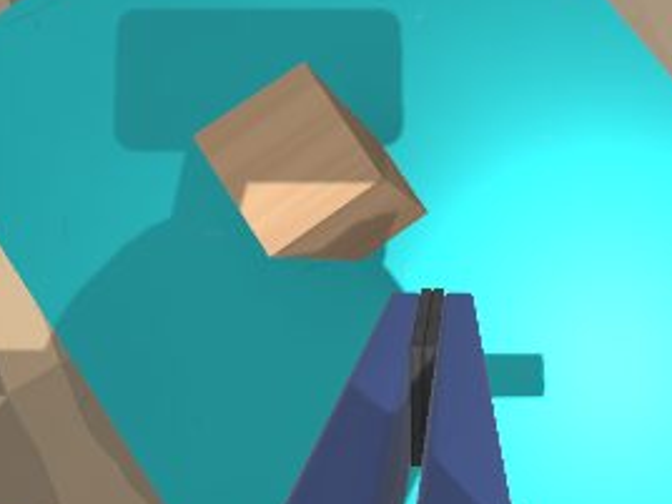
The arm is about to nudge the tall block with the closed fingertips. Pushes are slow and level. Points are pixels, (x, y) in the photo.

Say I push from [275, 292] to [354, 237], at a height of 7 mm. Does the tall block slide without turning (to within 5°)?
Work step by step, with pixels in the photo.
In the photo, it goes mostly right.
The center of mass is at [338, 183]. Projected to the push's height, it's at [367, 198].
The push's line passes below the center of mass.
Pushing right, below the center of mass, turns it counterclockwise.
Answer: No
